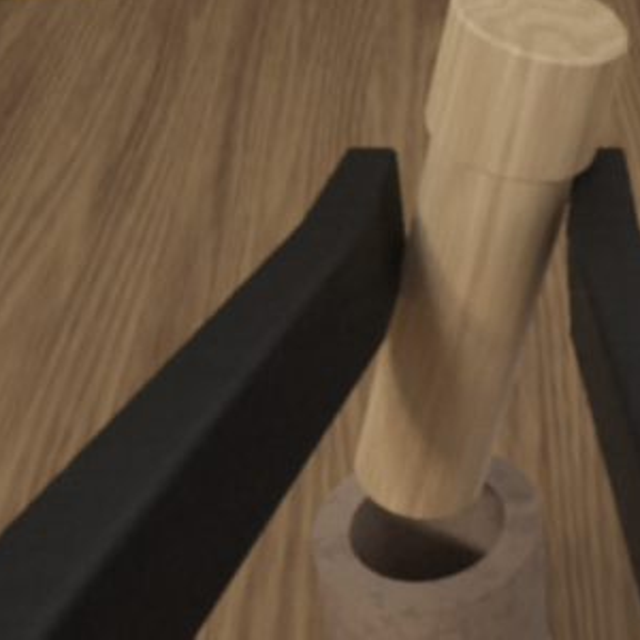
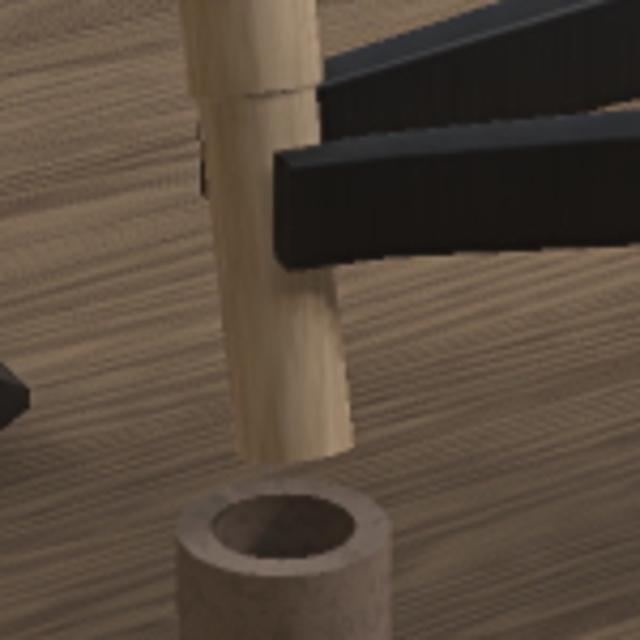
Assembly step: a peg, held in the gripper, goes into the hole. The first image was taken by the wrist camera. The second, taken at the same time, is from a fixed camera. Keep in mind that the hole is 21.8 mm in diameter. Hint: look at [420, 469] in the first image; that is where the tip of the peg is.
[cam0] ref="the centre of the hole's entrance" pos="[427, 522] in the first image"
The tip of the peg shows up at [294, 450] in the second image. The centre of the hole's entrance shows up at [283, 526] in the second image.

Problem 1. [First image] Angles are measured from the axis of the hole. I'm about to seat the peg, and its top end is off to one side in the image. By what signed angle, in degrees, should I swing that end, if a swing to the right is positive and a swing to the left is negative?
-15°
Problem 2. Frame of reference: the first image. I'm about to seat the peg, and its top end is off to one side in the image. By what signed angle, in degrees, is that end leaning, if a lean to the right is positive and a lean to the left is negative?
15°
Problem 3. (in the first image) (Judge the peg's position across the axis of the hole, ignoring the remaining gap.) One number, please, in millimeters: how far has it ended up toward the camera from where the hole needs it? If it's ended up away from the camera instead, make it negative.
+2.1 mm
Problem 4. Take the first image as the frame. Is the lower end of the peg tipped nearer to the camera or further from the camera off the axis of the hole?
further
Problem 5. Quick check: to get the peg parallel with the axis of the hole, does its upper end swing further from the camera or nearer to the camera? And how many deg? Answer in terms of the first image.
5 deg further
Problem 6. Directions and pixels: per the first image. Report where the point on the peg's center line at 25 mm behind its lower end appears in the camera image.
[458, 327]
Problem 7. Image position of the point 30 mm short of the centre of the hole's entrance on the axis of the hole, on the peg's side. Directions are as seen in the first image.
[408, 353]
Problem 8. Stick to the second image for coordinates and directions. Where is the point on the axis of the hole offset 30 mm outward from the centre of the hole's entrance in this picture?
[281, 344]
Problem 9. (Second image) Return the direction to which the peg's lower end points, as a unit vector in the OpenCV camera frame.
[0.10, 0.98, 0.14]
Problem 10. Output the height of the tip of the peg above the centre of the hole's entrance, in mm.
12.0
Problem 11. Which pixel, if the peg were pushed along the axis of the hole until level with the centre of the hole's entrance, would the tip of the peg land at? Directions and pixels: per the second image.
[295, 522]
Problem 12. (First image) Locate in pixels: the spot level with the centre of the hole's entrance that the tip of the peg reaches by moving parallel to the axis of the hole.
[427, 533]
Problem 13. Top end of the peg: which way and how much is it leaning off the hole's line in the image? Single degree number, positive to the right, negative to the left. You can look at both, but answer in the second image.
-6°
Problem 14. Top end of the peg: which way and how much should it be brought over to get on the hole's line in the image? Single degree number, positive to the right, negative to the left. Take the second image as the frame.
6°
